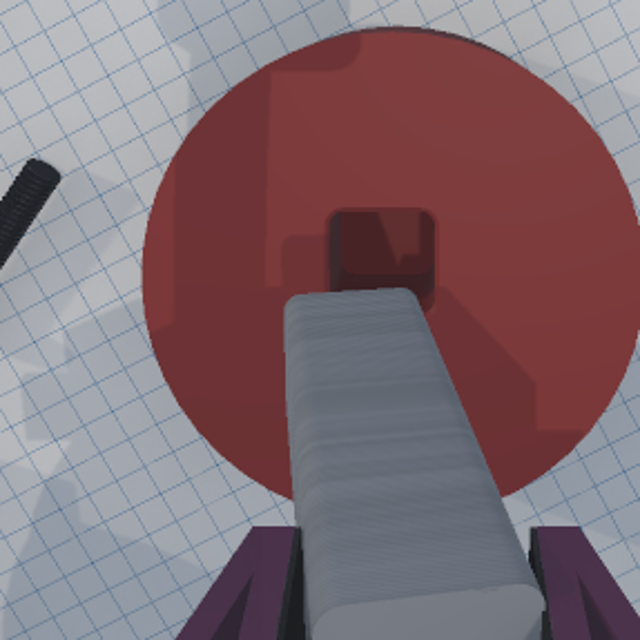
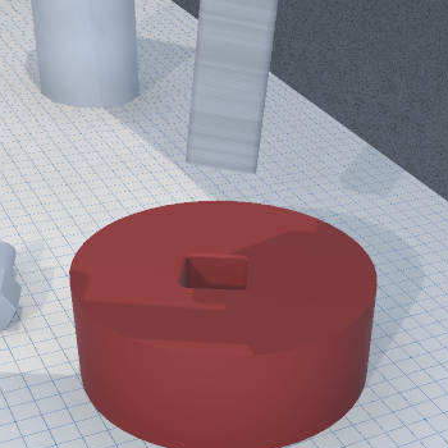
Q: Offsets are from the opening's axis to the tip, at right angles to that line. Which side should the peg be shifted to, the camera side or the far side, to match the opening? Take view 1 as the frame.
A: The camera side, 3.5 mm.
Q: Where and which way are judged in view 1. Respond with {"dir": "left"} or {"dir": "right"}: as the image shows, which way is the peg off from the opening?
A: {"dir": "left"}
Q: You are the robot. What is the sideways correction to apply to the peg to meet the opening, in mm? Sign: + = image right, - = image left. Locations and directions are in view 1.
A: +2.7 mm
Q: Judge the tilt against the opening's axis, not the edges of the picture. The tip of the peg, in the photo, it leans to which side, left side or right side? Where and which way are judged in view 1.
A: left
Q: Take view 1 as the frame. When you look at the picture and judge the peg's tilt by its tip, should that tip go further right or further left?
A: The tip should go further right.
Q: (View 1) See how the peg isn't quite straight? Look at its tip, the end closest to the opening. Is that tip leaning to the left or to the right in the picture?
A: Left
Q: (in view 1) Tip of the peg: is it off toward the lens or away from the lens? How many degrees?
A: Toward the lens, 4°
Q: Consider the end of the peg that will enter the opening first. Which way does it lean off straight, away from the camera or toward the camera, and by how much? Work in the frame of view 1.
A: Toward the camera, 4°
